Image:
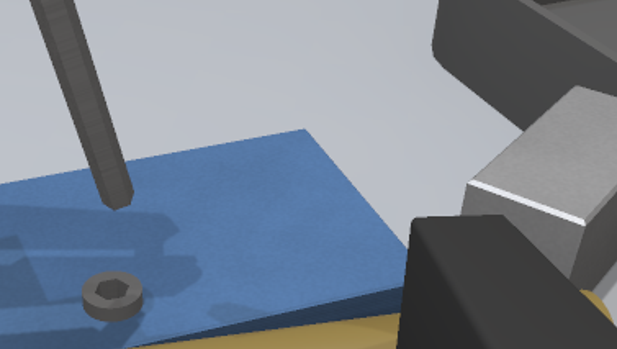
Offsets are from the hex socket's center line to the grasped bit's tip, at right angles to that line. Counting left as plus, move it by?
2 mm
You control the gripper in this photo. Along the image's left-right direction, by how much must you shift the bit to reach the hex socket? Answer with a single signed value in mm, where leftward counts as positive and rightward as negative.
+2 mm
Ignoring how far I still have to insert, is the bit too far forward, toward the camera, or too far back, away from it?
It's too far forward.
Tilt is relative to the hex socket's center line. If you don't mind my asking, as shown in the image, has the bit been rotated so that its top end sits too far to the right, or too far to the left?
Its top end sits 11° too far to the left.
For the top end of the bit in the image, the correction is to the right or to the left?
right
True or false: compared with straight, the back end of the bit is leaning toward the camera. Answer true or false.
true
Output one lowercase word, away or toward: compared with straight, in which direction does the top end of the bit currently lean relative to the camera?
toward
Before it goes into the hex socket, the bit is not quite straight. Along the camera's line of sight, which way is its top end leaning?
Toward the camera
